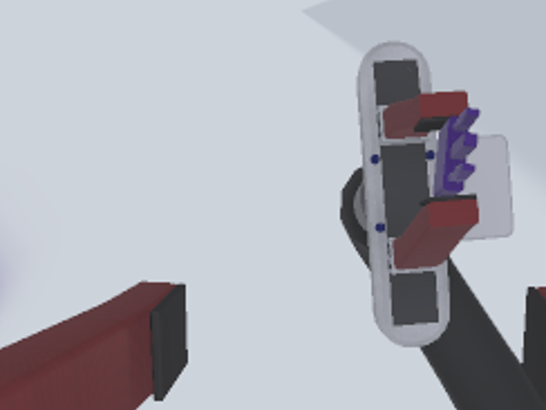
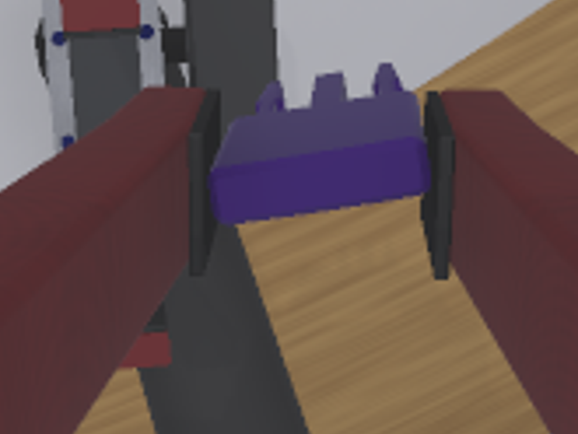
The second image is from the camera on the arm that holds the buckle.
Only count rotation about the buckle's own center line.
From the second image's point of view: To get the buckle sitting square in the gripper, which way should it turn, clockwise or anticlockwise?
Clockwise

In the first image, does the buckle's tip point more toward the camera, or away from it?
Toward

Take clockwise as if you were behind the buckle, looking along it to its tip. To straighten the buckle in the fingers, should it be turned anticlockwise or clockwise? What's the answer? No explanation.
Clockwise

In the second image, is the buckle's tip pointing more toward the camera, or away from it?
Away
